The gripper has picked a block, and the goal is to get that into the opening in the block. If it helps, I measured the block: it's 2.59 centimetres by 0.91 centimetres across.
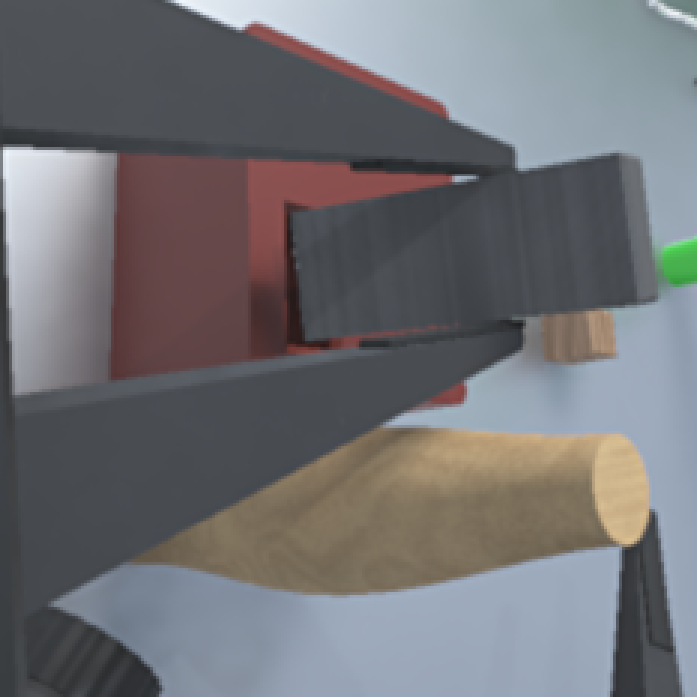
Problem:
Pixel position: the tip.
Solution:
(308, 276)

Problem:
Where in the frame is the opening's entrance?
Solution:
(313, 280)

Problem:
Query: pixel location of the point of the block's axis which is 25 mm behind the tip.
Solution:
(410, 261)

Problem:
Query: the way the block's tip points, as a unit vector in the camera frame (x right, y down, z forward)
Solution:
[-0.86, 0.13, 0.49]

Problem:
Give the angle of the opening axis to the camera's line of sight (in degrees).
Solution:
45

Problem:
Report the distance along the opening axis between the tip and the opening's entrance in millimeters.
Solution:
9 mm

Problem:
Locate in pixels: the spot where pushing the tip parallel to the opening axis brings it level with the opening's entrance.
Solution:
(278, 285)

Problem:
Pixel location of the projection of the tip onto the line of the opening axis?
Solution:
(344, 271)

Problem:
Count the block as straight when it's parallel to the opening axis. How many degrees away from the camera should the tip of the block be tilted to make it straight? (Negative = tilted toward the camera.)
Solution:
7°

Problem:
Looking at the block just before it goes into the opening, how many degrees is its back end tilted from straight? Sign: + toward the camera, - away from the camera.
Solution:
-7°

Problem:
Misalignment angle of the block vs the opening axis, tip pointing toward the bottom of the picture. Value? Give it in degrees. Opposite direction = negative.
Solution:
-6

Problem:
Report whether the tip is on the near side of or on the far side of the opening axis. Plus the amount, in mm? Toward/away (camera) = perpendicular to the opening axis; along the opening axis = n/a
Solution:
10 mm to the near side

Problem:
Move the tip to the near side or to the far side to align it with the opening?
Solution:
Far side

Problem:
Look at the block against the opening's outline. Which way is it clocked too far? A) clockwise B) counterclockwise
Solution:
B

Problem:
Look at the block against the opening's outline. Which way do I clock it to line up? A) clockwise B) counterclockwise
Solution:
A

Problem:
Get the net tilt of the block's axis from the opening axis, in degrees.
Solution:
9
